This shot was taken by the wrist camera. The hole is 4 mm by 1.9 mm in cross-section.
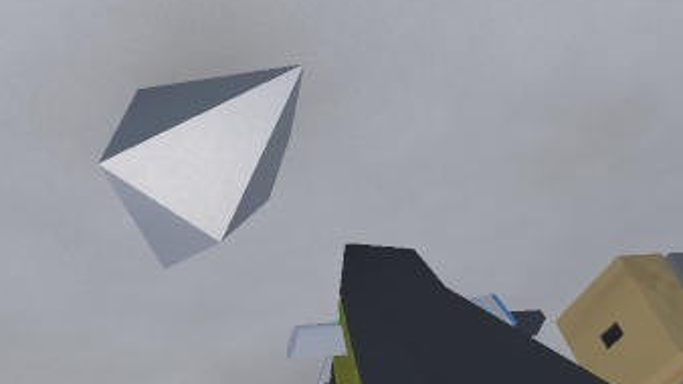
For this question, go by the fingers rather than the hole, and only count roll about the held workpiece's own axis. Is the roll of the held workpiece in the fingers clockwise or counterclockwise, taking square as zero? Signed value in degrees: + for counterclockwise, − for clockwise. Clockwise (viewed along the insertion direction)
-21
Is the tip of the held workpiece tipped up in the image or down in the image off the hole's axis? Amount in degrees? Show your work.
Tip at (538, 322)
30 mm back along its center line: (362, 337)
If it were straight, that would be at (361, 338)
The difference has a component of 1.1 px up in the image
At about 7.63 px/mm, that's 1.1 / 7.63 = 0.1 mm
Its rear end leans asin(0.1 / 30) = 0° that way
Final answer: 0 deg
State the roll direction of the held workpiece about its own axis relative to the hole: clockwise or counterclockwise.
Counterclockwise
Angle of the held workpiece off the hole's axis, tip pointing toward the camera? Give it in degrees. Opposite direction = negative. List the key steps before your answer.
Tip at (538, 322)
30 mm back along its center line: (362, 337)
If it were straight, that would be at (361, 338)
The difference has a component of 1.2 px toward the camera
At about 3.47 px/mm, that's 1.2 / 3.47 = 0.3 mm
Its rear end leans asin(0.3 / 30) = 1° that way, so its tip points away from the camera
Final answer: -1
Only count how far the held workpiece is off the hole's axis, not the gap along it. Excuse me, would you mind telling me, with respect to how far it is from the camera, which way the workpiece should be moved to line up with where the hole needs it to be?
Nearer the camera
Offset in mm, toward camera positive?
-2.4 mm
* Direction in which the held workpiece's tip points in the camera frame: [0.92, 0.03, 0.38]
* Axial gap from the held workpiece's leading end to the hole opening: 11.2 mm
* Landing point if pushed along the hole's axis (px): (596, 317)
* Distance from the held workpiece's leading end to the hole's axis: 3.7 mm
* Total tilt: 1 deg
